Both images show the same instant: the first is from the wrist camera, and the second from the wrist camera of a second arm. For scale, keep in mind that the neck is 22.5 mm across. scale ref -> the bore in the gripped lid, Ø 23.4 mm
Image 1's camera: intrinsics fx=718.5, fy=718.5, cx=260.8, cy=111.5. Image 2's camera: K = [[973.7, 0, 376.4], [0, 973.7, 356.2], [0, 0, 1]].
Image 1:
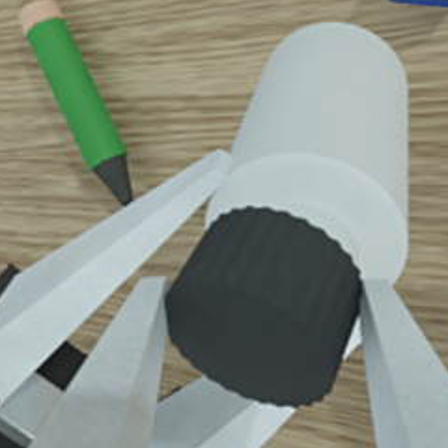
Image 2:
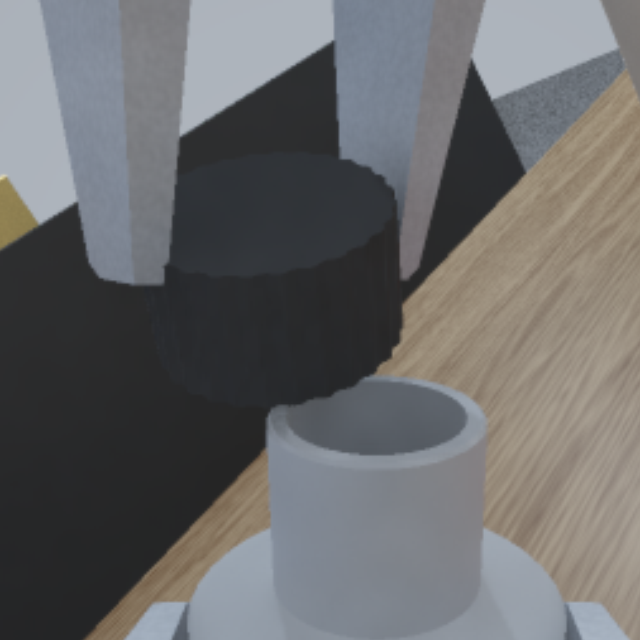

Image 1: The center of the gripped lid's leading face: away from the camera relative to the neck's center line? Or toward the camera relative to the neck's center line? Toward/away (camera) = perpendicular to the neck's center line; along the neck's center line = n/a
Toward

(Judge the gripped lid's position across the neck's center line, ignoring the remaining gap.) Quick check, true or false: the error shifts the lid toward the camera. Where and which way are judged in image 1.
True

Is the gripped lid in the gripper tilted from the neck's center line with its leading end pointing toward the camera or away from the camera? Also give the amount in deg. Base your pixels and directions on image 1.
Toward, 11°

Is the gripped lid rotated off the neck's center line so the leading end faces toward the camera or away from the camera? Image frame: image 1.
Toward

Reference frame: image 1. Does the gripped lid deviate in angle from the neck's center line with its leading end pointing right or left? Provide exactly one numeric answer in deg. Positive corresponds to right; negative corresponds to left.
+11
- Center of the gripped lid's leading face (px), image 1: (282, 269)
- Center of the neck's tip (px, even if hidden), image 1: (288, 320)
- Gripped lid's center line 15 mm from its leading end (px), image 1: (244, 346)
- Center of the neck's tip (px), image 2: (376, 414)
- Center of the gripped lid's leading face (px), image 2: (281, 331)
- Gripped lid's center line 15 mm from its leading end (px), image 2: (264, 210)
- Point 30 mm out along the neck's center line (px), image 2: (376, 113)
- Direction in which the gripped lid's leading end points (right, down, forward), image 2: [0.06, 0.81, 0.59]
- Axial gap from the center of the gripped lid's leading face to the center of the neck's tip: 0.0050 m
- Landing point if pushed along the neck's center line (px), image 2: (282, 372)
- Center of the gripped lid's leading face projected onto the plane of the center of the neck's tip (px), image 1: (287, 249)
